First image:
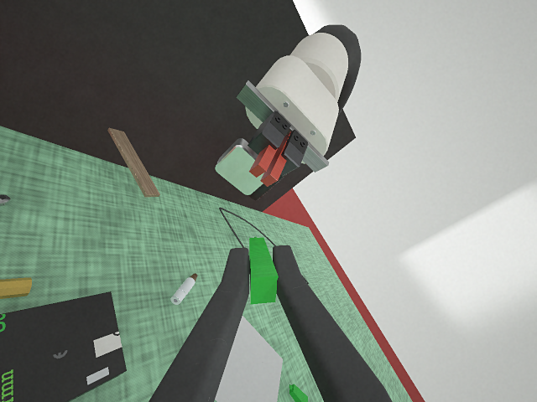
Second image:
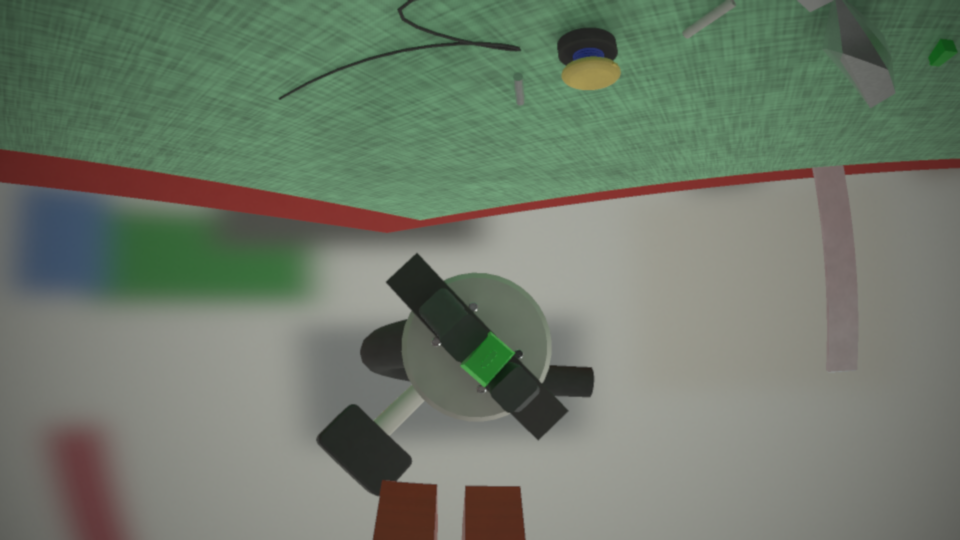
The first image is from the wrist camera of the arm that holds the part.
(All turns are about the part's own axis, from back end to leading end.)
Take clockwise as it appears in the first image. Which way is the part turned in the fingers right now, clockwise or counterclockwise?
clockwise
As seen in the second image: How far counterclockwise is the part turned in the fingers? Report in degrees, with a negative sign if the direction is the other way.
5
